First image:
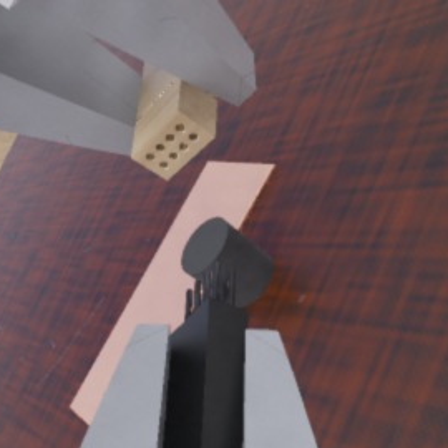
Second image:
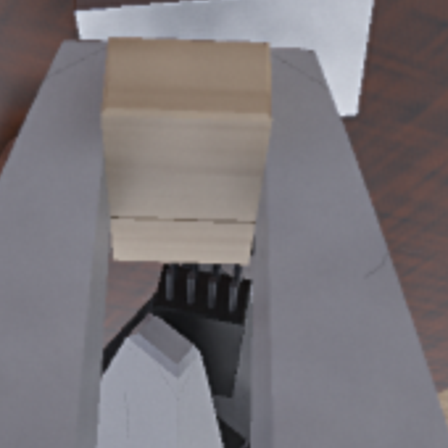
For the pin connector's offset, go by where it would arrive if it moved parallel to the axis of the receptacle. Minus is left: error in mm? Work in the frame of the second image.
2.5 mm
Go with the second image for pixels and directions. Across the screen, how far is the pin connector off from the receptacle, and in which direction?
2.5 mm to the right
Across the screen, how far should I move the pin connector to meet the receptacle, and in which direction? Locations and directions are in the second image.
2.5 mm to the left
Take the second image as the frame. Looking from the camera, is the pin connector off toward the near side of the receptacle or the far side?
Far side
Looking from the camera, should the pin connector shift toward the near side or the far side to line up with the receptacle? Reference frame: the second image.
Near side
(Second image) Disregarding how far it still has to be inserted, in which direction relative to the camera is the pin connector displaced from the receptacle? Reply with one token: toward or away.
away
